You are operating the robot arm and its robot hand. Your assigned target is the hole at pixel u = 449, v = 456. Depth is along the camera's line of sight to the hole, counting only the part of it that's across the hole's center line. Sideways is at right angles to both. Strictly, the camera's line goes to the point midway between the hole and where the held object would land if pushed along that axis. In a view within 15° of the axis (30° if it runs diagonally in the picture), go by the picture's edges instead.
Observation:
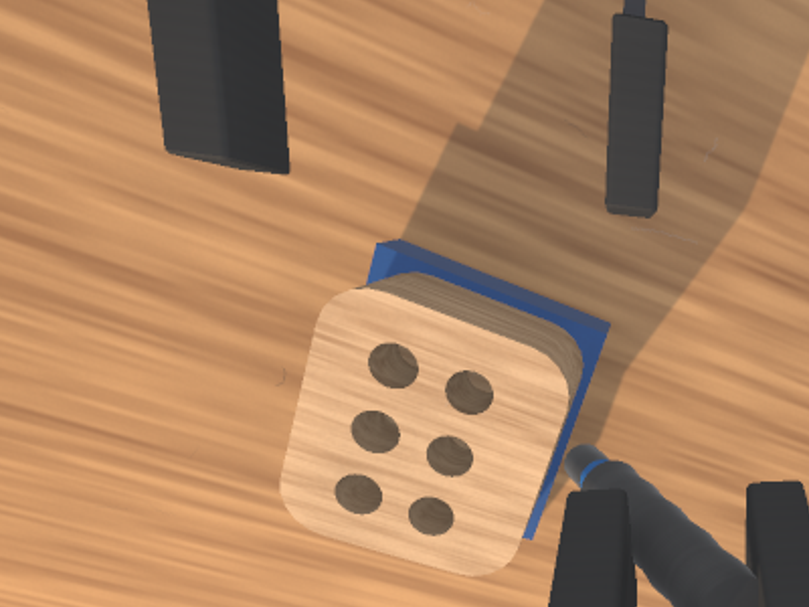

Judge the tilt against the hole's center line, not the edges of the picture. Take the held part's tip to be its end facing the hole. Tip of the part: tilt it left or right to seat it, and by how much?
Right by 20°
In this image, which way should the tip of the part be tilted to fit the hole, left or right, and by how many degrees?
Right, 20 degrees
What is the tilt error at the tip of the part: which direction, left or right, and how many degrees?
Left, 20°
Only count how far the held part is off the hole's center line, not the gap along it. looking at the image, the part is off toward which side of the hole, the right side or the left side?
the right side
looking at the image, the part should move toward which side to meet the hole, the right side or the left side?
the left side
